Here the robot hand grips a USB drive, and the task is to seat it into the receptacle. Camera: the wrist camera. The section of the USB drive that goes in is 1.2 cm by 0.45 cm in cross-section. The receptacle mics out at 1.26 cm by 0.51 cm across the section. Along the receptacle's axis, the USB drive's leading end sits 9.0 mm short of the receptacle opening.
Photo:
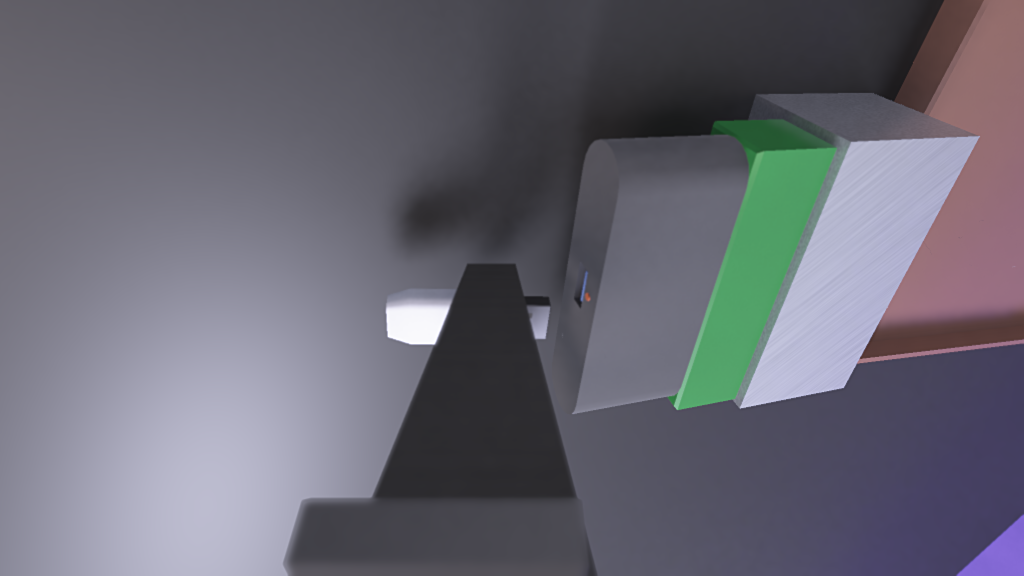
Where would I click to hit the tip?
[547, 317]

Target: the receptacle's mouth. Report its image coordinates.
[580, 285]

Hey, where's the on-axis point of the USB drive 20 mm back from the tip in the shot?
[475, 317]

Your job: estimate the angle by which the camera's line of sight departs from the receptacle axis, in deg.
66

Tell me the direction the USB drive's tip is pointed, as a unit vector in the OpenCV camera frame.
[0.99, 0.02, 0.12]

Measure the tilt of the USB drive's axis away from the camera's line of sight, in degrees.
80

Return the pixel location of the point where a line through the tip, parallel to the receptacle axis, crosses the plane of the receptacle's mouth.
[577, 313]

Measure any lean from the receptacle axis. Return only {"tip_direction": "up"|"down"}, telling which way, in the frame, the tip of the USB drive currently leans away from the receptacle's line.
{"tip_direction": "down"}

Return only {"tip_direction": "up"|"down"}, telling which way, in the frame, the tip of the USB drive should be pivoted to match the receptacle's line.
{"tip_direction": "up"}

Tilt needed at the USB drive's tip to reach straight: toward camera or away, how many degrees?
Away, 10°

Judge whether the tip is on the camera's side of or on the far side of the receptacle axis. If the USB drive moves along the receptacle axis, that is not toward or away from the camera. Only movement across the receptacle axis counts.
Far side

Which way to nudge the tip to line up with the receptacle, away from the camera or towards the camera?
Towards
